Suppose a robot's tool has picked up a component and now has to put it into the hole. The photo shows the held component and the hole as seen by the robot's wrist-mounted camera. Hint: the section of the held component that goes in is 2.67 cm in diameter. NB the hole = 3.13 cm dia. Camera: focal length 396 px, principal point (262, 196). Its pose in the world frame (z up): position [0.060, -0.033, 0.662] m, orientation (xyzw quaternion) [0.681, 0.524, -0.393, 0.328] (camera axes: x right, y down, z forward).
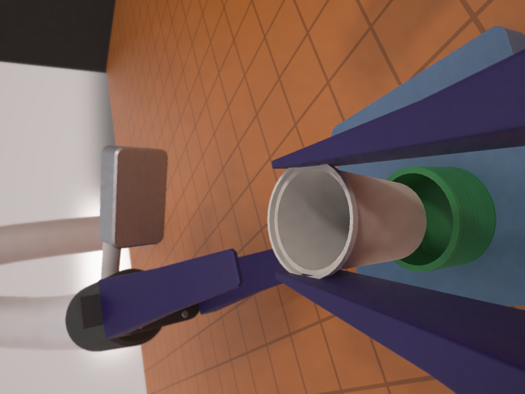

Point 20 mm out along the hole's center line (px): (367, 223)
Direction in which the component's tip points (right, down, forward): [0.78, 0.05, 0.62]
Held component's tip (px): (389, 220)
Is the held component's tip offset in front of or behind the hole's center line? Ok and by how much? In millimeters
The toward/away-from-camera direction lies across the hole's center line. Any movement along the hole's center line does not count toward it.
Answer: 5 mm behind
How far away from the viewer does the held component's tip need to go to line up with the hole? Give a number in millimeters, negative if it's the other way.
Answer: -5
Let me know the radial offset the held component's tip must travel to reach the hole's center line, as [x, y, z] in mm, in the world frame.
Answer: [0.7, 4.6, 0.0]
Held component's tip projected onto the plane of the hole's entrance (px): (400, 219)
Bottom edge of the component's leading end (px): (392, 259)
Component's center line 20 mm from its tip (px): (352, 220)
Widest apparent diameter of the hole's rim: 93 px
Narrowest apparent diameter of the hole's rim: 74 px
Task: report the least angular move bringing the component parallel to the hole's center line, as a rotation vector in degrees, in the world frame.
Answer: [11, 2, 0]
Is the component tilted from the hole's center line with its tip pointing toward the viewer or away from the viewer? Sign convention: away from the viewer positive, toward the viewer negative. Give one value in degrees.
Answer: +10
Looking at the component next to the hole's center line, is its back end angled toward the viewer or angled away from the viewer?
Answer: Toward
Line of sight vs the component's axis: 34 degrees
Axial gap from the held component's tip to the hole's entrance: 5 mm
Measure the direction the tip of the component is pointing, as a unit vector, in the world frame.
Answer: [0.04, -0.19, -0.98]
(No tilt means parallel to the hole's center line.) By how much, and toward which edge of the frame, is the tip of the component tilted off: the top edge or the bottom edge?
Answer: 4° toward the bottom edge
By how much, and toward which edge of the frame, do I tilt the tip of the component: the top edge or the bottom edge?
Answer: 4° toward the top edge
